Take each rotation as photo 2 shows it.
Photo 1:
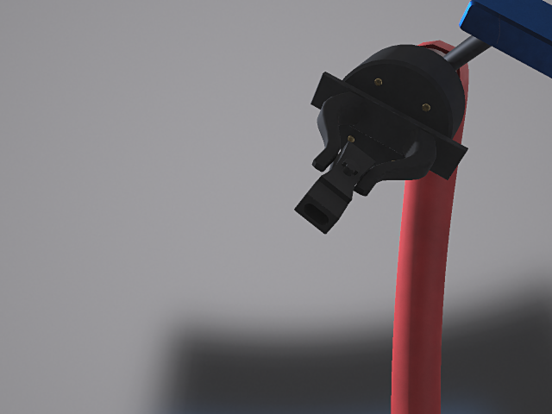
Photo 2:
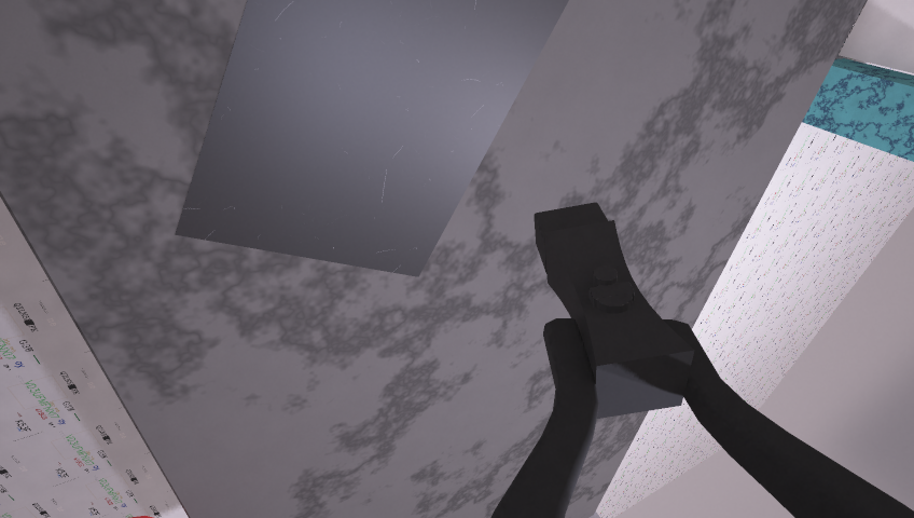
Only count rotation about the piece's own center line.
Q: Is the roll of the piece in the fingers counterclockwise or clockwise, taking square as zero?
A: counterclockwise
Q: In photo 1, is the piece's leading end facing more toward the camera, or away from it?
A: toward
